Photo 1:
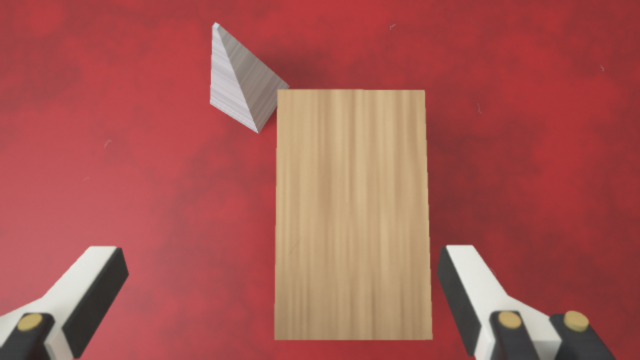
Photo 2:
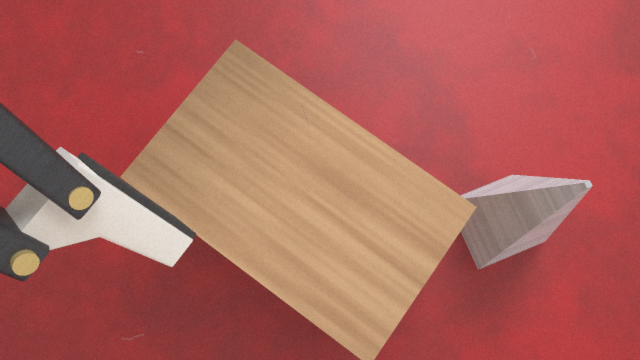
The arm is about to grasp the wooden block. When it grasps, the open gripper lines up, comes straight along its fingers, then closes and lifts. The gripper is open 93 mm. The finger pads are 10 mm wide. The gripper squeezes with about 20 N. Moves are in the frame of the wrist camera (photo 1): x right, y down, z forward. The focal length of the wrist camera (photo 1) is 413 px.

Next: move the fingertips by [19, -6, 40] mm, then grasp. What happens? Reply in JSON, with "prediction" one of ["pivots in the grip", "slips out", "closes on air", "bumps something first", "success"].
{"prediction": "success"}
